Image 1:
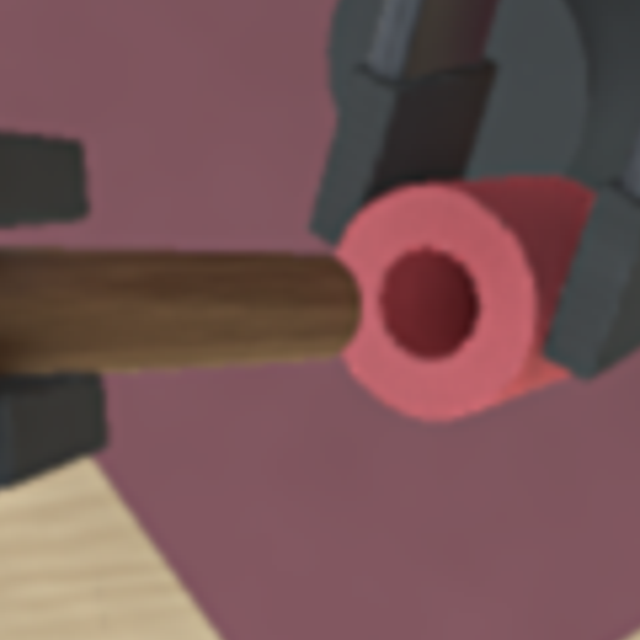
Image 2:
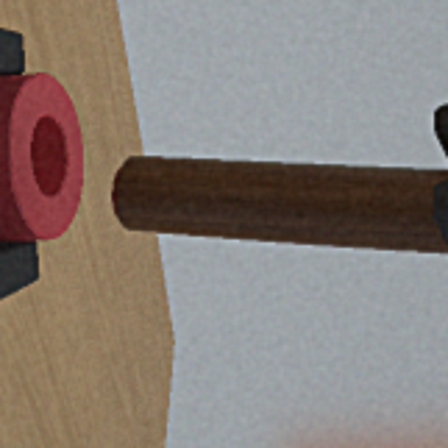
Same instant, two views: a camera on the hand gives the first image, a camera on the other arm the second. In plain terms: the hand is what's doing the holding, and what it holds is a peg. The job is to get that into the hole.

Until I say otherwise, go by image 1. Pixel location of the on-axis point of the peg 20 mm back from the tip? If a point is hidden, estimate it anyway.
(216, 308)
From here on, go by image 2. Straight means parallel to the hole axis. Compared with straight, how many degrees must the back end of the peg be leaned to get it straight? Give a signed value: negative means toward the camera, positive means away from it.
+3.0°
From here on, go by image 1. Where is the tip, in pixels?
(326, 306)
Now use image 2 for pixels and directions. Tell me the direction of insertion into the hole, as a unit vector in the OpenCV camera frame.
[-0.91, 0.07, 0.42]
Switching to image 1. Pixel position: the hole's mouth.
(427, 303)
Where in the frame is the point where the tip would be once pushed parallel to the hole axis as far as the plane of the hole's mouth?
(376, 295)
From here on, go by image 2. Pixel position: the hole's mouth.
(50, 155)
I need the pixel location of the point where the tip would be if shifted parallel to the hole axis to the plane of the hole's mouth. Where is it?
(59, 194)
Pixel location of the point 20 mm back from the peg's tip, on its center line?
(243, 200)
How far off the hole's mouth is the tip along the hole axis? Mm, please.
12 mm
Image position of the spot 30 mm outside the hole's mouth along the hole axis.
(229, 145)
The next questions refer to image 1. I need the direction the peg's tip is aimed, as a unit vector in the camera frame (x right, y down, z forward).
[0.65, 0.03, 0.76]
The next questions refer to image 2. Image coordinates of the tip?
(123, 192)
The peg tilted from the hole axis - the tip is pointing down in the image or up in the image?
Up
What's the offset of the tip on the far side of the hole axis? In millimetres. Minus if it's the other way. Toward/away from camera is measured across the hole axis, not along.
+3
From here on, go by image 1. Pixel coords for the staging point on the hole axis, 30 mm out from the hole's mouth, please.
(290, 334)
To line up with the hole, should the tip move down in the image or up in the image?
Down
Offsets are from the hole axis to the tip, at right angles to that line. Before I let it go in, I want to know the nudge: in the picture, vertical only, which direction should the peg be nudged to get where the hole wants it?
Down
